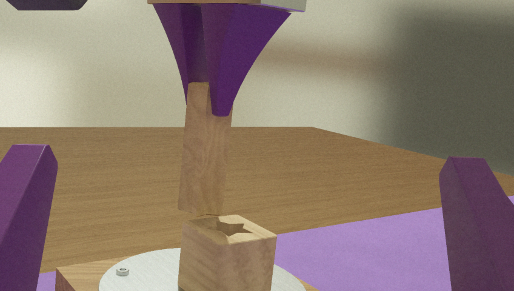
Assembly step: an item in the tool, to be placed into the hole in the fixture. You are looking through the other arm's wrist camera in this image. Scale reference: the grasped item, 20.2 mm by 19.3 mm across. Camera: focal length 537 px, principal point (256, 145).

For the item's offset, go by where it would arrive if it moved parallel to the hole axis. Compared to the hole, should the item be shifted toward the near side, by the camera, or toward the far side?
Toward the near side, 11.0 mm.
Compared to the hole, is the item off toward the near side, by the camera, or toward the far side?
Toward the far side, 11.0 mm.
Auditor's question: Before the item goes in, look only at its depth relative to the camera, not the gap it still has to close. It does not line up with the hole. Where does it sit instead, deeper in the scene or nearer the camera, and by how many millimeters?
Deeper in the scene, 11.0 mm
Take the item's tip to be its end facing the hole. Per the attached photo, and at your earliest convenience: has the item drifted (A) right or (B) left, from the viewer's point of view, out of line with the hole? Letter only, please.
B
